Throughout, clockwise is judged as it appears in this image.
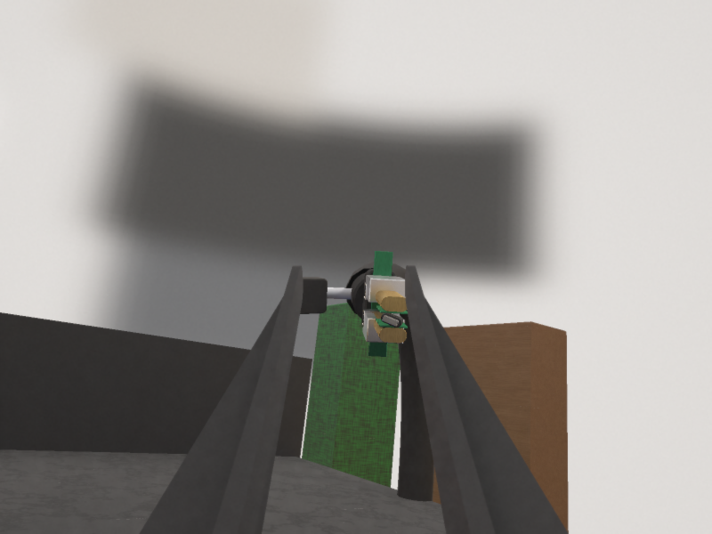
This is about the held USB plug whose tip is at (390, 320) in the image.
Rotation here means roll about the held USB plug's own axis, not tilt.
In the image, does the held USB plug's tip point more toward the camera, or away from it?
toward

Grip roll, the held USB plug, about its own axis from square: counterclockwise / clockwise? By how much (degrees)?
17.8° clockwise

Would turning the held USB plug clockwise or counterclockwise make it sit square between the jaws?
counterclockwise
